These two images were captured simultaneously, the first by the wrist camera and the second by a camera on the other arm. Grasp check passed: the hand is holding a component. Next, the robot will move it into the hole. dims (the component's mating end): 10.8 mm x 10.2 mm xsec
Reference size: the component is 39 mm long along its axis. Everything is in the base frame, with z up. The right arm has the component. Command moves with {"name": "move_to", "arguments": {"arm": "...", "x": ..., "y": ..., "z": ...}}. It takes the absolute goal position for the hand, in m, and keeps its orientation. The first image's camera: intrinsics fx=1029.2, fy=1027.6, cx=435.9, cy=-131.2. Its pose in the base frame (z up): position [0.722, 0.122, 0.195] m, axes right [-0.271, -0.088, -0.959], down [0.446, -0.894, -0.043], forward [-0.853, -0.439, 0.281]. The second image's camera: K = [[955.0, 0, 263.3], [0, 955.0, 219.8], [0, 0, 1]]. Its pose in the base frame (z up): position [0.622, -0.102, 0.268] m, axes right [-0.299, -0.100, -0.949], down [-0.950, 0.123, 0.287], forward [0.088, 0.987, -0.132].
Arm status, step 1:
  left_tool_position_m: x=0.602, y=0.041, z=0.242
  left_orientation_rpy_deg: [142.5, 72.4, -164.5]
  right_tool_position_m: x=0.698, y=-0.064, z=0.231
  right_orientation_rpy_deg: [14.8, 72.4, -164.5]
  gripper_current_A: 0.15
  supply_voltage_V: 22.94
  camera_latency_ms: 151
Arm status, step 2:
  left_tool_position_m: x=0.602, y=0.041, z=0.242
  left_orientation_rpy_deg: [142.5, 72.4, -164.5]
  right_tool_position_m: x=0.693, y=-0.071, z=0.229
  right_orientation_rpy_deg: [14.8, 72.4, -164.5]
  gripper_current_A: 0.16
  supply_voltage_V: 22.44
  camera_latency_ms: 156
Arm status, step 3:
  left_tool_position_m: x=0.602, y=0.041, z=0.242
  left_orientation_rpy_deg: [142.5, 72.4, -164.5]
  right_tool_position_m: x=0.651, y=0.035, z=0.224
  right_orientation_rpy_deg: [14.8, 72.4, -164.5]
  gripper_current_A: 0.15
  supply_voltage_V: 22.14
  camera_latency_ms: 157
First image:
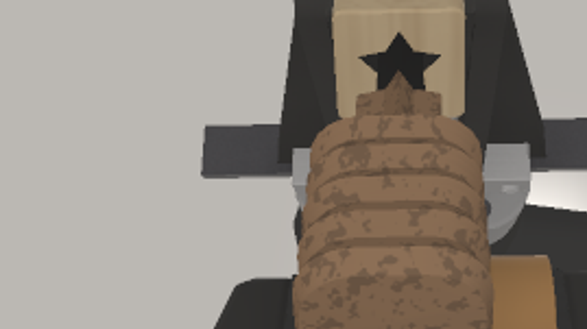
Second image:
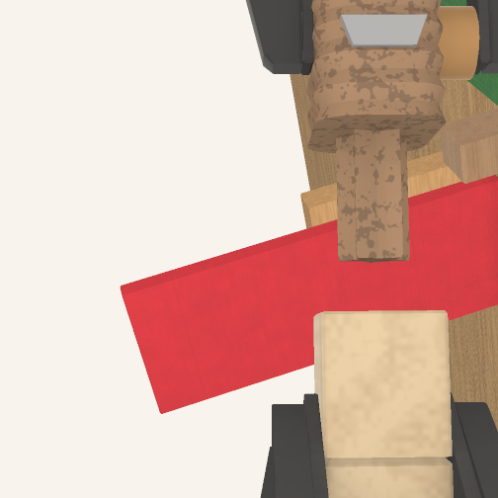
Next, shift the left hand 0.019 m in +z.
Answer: {"name": "move_to", "arguments": {"arm": "left", "x": 0.602, "y": 0.041, "z": 0.261}}
